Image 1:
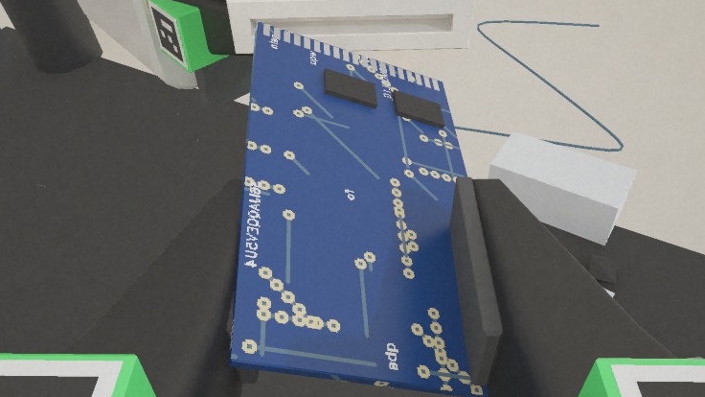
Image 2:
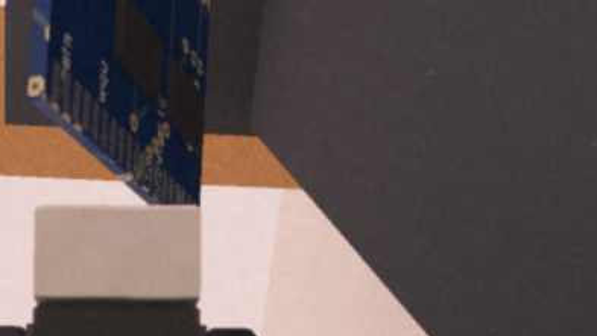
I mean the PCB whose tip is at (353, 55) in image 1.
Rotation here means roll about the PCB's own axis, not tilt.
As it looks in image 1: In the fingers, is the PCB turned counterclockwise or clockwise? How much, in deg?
24° clockwise

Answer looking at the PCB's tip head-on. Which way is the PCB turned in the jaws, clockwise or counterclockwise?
Counterclockwise
